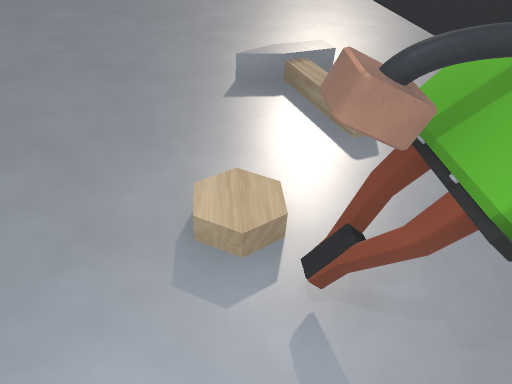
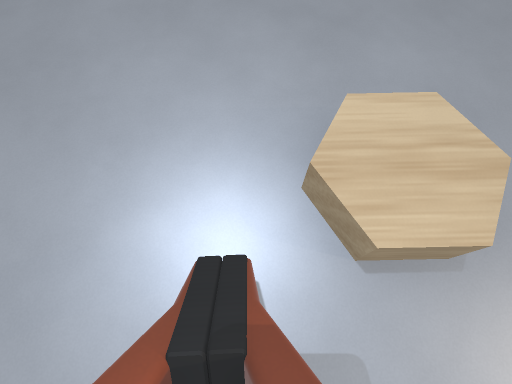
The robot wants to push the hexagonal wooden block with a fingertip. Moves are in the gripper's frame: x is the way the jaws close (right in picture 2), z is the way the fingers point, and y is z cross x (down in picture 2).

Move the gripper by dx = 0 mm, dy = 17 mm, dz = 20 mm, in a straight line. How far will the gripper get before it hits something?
About 13 mm

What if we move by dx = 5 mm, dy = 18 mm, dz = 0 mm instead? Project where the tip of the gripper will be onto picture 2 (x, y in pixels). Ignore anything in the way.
(243, 323)

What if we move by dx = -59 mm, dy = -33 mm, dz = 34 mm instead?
(76, 161)

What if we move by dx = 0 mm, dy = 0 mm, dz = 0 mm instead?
(225, 277)

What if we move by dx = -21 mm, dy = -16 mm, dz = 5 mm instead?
(153, 226)
